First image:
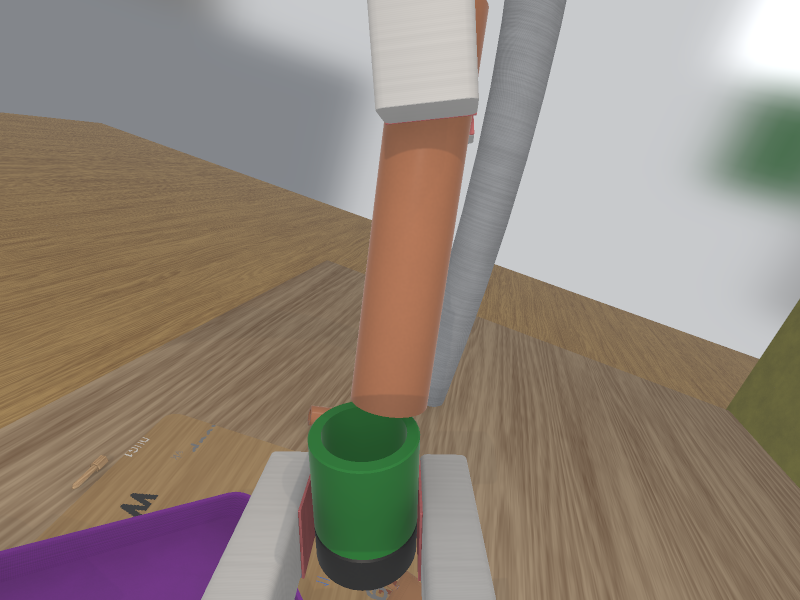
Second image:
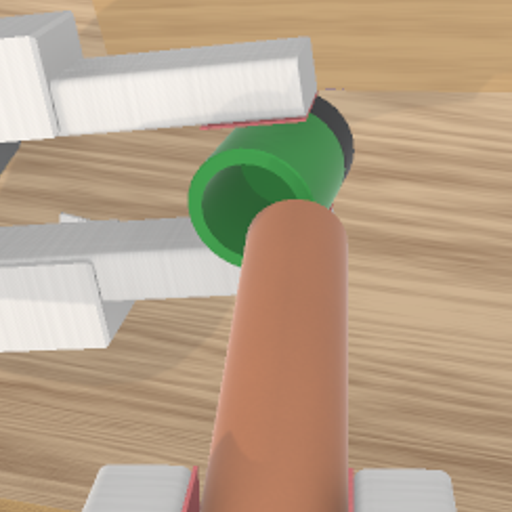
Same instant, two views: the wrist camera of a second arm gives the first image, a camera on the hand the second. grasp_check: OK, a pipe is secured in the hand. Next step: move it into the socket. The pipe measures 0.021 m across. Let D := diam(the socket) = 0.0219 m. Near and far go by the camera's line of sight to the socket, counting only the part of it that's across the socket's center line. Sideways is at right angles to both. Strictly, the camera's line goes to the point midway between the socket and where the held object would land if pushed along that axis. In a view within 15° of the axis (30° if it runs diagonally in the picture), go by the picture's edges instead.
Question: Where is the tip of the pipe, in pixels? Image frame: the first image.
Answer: (389, 400)

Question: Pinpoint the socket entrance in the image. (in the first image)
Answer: (364, 431)

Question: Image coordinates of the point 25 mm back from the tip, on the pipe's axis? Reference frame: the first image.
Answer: (401, 311)

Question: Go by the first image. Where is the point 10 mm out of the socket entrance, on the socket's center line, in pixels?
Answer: (363, 398)

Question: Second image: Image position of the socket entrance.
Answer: (250, 212)

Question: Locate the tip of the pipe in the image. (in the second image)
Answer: (297, 242)

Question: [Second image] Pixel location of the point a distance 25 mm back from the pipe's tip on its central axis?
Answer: (290, 317)

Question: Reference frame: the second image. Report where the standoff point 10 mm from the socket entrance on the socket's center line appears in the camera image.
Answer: (235, 233)

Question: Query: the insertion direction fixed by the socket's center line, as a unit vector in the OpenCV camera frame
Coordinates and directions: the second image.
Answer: [0.24, -0.39, 0.89]

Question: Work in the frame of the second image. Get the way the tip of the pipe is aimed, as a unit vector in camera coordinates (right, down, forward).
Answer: [0.04, -0.49, 0.87]

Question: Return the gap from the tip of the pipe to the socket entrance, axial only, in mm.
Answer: 3

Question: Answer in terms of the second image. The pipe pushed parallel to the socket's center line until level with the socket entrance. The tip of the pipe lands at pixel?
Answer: (300, 236)

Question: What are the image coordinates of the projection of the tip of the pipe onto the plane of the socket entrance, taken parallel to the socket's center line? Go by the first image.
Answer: (389, 408)

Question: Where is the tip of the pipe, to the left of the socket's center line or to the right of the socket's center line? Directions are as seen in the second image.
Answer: Right

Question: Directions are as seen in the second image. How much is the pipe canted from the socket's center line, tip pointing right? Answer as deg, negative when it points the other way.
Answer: -13

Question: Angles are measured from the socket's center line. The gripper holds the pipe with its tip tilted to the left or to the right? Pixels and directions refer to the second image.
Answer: The tip is tilted to the left.

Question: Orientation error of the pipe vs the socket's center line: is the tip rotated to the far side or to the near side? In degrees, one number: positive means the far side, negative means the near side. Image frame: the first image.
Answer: -11
